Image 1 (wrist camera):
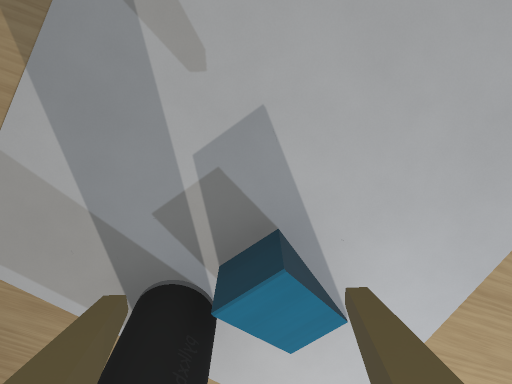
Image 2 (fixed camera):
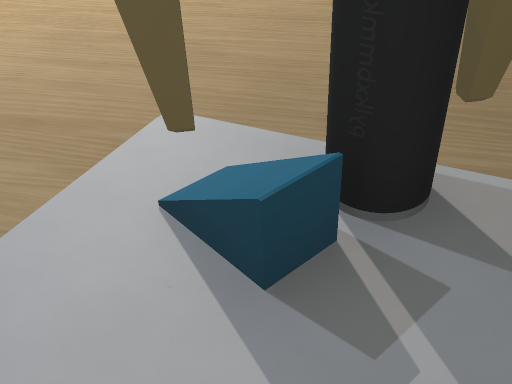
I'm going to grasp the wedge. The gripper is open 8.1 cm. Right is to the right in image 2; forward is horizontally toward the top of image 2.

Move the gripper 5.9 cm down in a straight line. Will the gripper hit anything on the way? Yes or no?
No
